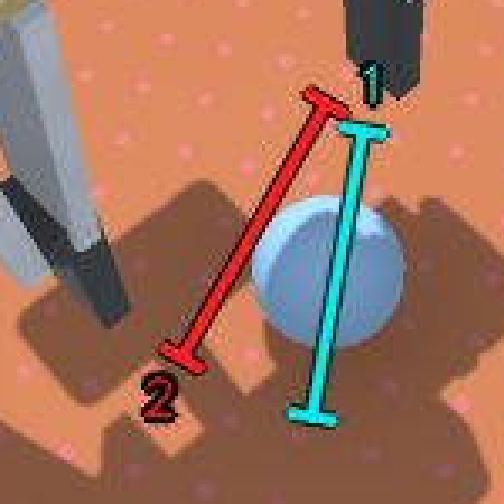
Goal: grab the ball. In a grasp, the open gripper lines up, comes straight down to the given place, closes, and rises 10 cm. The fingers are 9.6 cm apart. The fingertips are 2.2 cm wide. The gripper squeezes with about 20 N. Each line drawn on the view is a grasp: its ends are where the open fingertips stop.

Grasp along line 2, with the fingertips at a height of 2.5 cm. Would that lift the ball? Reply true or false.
false
